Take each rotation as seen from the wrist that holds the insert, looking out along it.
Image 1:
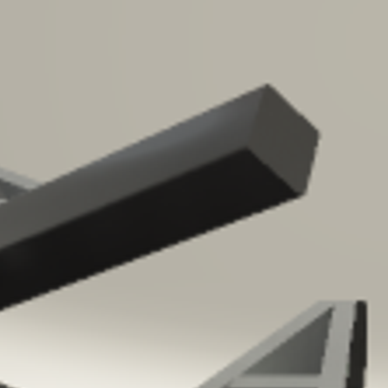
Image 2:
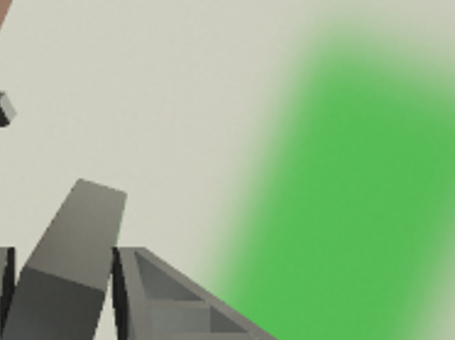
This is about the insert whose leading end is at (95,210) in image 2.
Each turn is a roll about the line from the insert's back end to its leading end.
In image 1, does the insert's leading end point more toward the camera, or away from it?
toward
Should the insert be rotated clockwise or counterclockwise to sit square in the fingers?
counterclockwise
